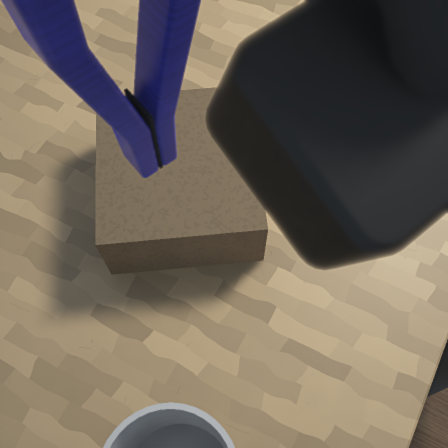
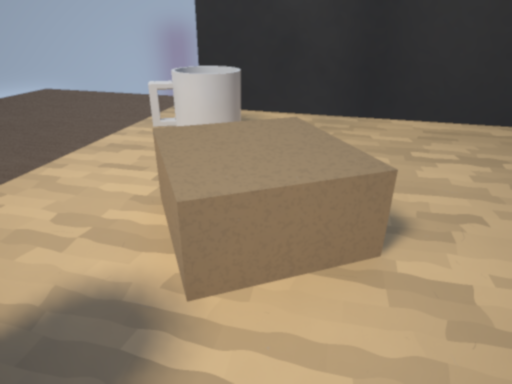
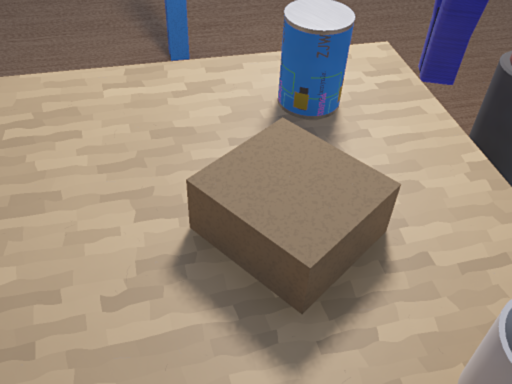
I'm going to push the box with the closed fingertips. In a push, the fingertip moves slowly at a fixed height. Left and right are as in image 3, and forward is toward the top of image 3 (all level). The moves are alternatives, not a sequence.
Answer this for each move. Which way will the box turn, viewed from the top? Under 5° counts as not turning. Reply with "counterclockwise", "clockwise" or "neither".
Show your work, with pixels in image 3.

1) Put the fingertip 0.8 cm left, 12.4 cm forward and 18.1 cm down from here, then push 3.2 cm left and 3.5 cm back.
Center of mass: (291, 206)
Path: (344, 169) to (313, 193)
The line of the push goes through the center of mass.
That leaves almost no lever to turn it.
Answer: neither

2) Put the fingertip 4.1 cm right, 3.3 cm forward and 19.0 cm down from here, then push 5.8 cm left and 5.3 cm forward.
Center of mass: (291, 206)
Path: (411, 248) to (337, 202)
Looking along the push, its line passes 4.7 cm right of the center of mass.
Pushing on the right turns it counterclockwise.
Answer: counterclockwise

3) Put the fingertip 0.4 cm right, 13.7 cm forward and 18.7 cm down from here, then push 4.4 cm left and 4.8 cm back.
Center of mass: (291, 206)
Path: (353, 165) to (313, 198)
The line of the push goes through the center of mass.
That leaves almost no lever to turn it.
Answer: neither

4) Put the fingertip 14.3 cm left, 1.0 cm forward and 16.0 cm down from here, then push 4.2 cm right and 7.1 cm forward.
Center of mass: (291, 206)
Path: (192, 240) to (247, 179)
Looking along the push, its line passes 4.2 cm left of the center of mass.
Pushing on the left turns it clockwise.
Answer: clockwise

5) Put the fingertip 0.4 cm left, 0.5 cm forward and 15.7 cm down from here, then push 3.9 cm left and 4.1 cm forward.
Center of mass: (291, 206)
Path: (372, 247) to (317, 208)
Looking along the push, its line passes 0.1 cm right of the center of mass.
That leaves almost no lever to turn it.
Answer: neither
